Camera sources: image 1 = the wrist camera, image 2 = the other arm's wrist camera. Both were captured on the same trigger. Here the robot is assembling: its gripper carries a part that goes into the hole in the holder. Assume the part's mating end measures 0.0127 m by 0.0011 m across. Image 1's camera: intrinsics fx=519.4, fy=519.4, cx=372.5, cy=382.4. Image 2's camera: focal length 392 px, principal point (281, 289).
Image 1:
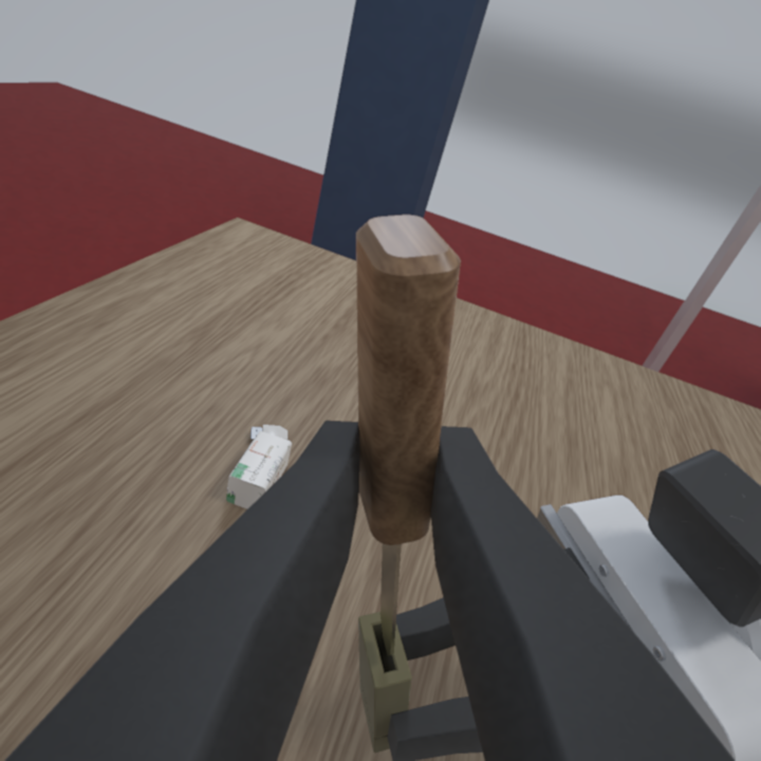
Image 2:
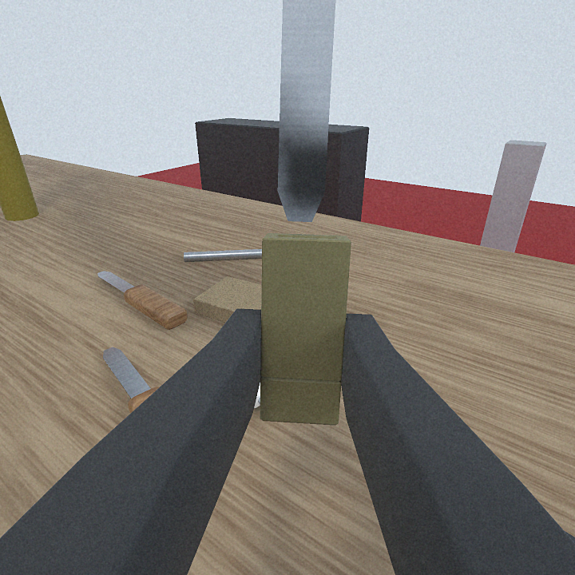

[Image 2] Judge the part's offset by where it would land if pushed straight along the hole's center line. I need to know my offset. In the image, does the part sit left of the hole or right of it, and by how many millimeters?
Left of it, 2 mm
